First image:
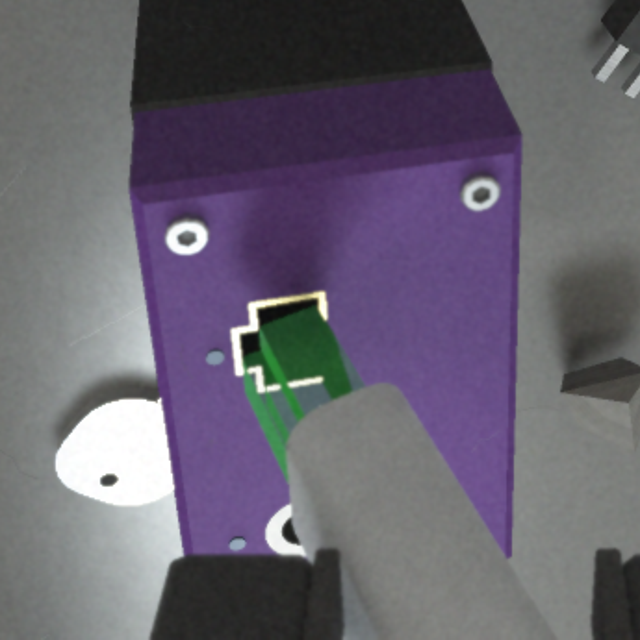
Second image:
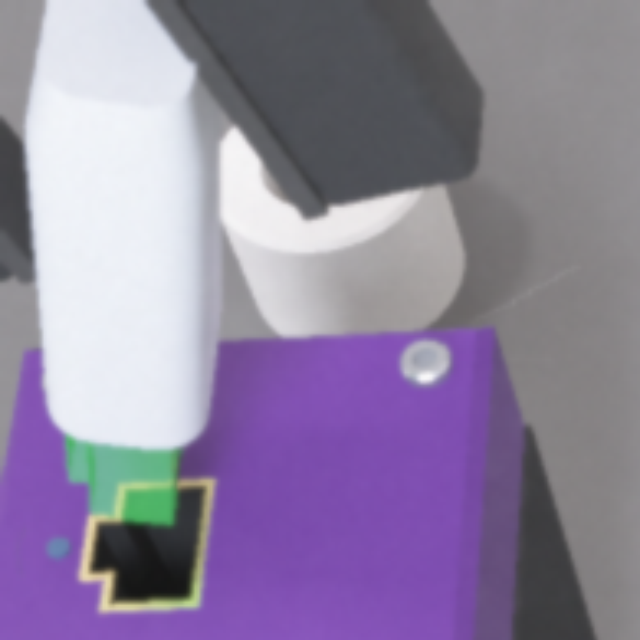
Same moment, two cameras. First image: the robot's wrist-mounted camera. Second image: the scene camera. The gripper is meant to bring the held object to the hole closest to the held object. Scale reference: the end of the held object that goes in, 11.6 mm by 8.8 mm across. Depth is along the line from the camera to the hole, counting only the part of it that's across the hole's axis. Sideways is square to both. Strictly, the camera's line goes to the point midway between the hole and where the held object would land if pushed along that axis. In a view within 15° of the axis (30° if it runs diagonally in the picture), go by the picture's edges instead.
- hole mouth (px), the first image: [290, 342]
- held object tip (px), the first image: [290, 354]
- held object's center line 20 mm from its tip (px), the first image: [366, 496]
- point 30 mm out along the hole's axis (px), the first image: [318, 581]
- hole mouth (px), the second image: [158, 544]
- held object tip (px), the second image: [140, 466]
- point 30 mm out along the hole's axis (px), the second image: [41, 325]
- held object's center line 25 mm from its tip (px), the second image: [133, 284]
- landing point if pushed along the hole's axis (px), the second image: [160, 506]
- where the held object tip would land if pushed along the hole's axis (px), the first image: [286, 315]

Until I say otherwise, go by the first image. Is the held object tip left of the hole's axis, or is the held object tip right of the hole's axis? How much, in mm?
0.1 mm left

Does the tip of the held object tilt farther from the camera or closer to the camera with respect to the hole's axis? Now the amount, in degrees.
1° closer

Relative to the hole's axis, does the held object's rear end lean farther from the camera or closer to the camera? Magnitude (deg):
1° farther

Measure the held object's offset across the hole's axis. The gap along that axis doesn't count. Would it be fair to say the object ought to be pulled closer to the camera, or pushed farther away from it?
pushed

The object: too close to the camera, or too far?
Too close

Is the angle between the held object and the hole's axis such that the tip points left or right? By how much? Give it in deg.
16° left

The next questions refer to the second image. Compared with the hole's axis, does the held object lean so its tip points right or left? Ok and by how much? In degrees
14° left

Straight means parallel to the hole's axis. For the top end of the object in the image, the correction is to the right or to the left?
left
